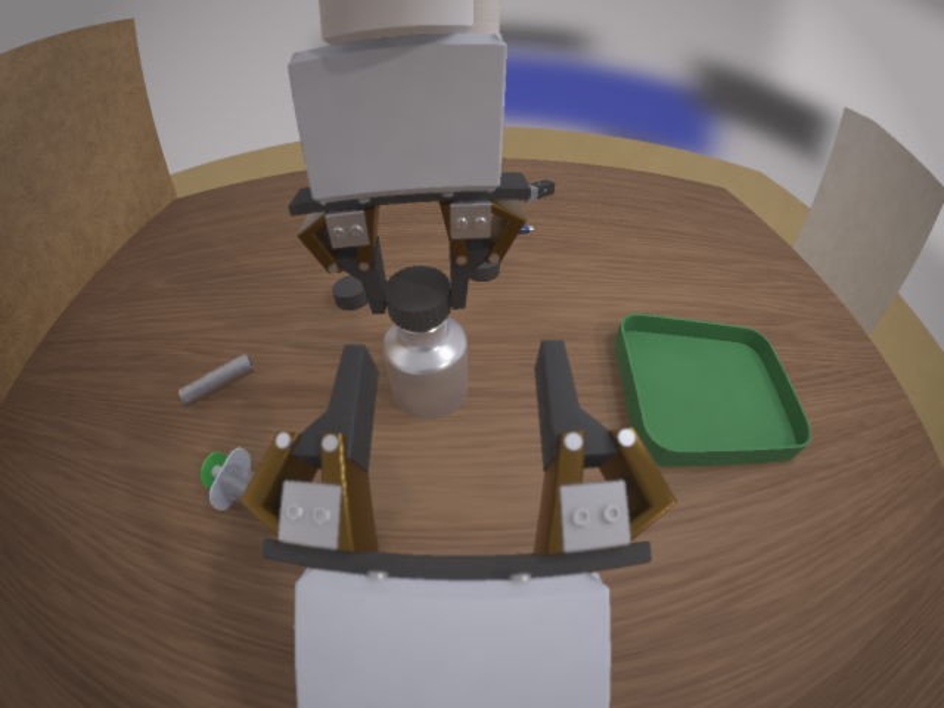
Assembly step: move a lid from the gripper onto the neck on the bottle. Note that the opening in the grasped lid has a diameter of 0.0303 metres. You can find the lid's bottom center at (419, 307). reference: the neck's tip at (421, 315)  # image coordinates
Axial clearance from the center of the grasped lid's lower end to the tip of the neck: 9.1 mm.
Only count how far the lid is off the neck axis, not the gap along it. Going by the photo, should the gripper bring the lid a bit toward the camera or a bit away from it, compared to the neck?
A bit away from the camera, 3.1 mm.

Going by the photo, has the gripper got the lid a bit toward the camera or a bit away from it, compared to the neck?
A bit toward the camera, 3.1 mm.

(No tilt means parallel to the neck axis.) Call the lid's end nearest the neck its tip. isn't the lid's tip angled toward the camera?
no
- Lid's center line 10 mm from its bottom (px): (418, 294)
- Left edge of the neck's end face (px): (397, 318)
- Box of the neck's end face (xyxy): [397, 300, 445, 332]
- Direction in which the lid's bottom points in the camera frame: [-0.03, 0.58, 0.81]
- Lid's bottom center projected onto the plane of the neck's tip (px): (421, 319)
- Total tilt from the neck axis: 8 deg
